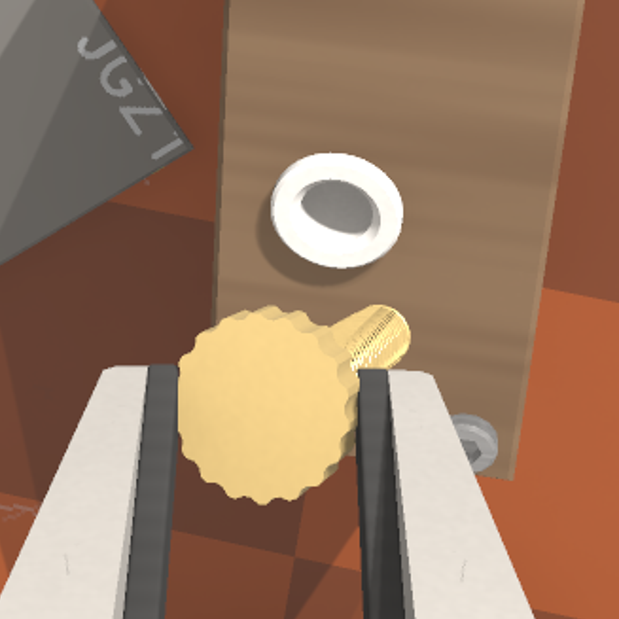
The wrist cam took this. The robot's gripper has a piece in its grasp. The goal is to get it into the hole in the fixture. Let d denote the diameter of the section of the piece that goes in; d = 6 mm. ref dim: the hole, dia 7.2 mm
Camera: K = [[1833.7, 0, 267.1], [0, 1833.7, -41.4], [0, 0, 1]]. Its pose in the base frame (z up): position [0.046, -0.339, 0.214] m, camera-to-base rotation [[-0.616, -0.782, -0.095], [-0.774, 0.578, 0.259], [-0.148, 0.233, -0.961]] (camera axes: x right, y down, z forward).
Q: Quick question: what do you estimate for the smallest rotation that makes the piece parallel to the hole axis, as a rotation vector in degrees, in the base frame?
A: [-12, -29, 3]

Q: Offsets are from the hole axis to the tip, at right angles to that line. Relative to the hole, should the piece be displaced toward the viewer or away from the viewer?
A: Toward the viewer

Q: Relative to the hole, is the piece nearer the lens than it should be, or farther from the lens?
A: Farther

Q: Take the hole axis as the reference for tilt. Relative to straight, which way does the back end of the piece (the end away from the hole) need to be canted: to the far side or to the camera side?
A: Far side

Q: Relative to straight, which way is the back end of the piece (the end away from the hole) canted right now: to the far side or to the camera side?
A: Camera side

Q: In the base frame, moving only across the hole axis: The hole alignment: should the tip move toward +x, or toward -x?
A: +x

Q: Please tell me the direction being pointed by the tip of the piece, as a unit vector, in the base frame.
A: [-0.32, 0.04, -0.95]

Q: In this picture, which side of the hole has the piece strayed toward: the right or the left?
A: It has strayed toward the right.

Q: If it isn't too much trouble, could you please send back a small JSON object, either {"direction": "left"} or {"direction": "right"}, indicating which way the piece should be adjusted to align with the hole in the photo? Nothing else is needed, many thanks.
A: {"direction": "left"}

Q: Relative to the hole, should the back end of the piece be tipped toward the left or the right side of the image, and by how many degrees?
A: Toward the right side, 13.4 degrees

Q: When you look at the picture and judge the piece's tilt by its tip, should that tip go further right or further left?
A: The tip should go further left.

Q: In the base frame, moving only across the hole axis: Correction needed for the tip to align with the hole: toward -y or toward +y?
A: -y

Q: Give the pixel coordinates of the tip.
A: (381, 335)

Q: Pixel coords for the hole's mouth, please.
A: (335, 217)

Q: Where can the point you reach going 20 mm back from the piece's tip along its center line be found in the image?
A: (323, 370)

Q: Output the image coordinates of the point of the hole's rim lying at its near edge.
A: (340, 187)

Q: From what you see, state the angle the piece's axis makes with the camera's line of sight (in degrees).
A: 16.8

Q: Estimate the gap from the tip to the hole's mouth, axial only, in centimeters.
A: 0.75

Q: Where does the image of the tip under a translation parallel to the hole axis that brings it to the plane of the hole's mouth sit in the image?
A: (389, 286)

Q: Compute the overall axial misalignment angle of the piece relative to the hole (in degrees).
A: 31.2
